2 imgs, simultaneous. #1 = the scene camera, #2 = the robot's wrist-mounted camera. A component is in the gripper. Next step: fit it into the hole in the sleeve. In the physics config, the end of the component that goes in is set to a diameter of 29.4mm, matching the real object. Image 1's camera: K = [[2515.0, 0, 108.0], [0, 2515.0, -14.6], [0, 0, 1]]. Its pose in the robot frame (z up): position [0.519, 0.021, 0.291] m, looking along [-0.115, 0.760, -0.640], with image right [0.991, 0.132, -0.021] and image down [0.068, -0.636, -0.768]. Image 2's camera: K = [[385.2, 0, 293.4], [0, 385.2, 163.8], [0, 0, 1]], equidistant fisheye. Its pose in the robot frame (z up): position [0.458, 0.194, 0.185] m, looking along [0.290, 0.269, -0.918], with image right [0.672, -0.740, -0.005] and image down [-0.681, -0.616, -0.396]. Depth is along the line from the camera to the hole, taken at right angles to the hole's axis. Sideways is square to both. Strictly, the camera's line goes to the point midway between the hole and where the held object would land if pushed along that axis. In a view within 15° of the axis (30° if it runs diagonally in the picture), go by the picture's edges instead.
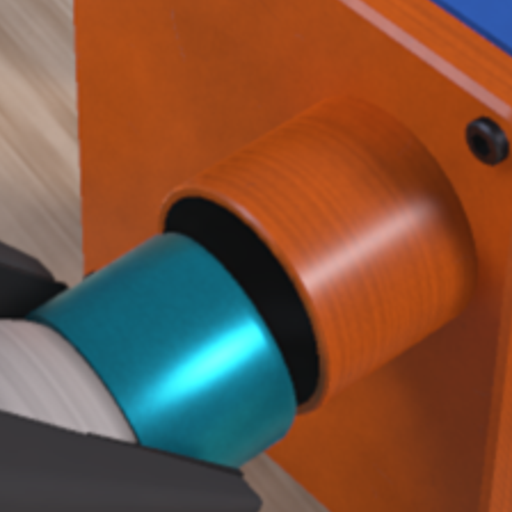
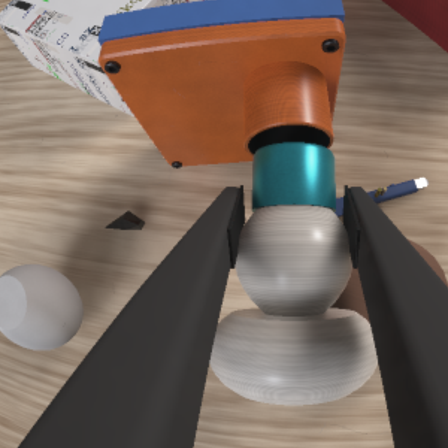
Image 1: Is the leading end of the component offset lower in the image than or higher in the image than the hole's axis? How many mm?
2.2 mm lower
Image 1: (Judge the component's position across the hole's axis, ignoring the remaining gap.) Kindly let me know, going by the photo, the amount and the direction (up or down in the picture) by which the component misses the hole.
Down, 2.2 mm
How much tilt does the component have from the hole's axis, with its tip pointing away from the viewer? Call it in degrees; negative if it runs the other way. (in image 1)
-9
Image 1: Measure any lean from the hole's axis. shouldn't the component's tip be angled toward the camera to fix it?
no
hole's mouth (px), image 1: (239, 302)
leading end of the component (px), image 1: (225, 331)
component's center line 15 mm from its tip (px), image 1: (127, 395)
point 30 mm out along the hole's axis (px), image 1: (49, 421)
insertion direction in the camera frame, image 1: [0.78, -0.42, 0.47]
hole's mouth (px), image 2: (289, 145)
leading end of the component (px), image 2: (293, 155)
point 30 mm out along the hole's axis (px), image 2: (295, 226)
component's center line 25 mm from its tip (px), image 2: (293, 224)
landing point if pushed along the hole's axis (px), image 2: (293, 146)
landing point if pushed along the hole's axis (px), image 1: (246, 318)
